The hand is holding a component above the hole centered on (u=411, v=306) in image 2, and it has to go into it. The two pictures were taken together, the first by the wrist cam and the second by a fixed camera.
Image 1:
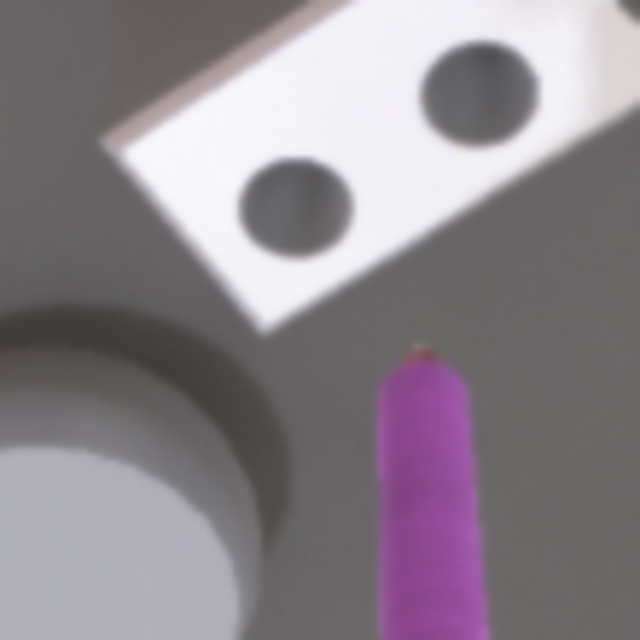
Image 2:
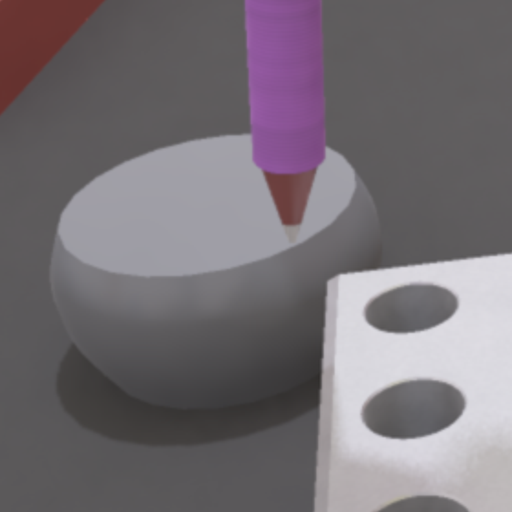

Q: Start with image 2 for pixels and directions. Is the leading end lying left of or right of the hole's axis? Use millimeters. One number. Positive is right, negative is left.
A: -13

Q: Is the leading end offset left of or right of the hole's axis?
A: left

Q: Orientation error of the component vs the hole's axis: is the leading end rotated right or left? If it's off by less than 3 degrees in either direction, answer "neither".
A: left

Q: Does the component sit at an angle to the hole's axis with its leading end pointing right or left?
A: left

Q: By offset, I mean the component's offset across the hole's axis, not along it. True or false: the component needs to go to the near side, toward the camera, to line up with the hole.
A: False

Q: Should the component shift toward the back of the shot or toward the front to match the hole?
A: Toward the back

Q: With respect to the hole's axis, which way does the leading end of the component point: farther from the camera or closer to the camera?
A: farther

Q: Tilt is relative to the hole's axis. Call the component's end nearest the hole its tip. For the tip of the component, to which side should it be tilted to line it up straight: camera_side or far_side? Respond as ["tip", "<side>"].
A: ["tip", "camera_side"]
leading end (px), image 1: (420, 346)
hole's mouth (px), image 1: (295, 209)
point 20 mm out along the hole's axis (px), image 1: (299, 311)
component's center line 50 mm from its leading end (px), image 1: (433, 615)
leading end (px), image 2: (292, 241)
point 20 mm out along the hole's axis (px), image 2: (393, 171)
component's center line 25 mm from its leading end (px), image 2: (285, 58)
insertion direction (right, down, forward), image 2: [0.05, 0.91, 0.41]
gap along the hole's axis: 15 mm
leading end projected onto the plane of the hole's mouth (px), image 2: (309, 343)
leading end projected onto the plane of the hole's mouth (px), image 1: (411, 269)

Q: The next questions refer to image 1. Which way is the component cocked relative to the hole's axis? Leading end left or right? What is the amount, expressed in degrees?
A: right, 1.7 degrees

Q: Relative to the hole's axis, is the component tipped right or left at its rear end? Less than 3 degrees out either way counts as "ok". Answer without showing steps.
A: ok

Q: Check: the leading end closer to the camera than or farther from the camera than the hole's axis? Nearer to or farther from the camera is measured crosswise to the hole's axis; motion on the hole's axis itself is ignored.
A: farther

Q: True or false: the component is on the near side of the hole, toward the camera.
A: False
